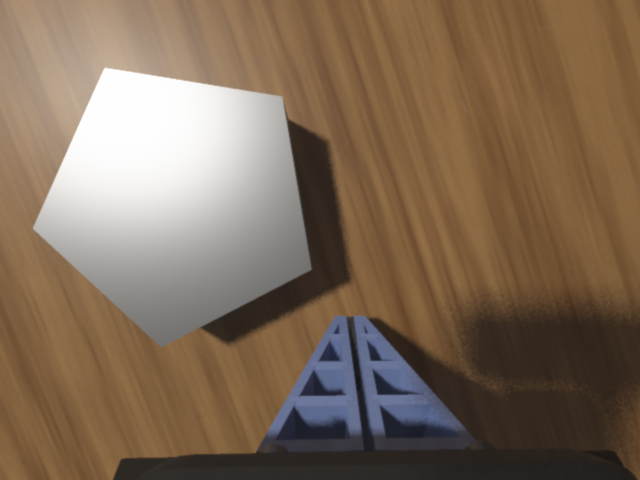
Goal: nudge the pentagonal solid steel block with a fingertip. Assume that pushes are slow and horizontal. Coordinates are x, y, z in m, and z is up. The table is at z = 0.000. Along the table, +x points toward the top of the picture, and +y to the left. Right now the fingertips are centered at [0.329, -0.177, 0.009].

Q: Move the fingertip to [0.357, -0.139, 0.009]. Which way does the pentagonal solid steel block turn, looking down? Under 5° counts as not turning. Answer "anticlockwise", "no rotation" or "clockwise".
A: no rotation
